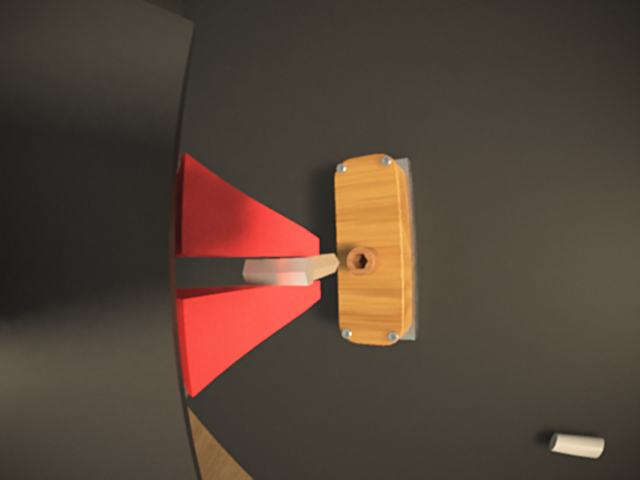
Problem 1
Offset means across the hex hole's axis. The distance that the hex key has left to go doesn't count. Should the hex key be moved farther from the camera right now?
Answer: Yes

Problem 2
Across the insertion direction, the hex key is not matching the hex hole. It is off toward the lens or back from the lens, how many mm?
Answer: Toward the lens, 1.7 mm.

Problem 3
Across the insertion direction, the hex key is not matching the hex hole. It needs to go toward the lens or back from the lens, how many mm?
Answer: Back from the lens, 1.7 mm.

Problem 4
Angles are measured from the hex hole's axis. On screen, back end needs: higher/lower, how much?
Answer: Higher, 3°

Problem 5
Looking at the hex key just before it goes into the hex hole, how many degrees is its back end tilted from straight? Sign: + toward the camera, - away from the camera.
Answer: +14°

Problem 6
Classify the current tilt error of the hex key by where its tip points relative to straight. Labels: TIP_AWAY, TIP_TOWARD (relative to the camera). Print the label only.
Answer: TIP_AWAY
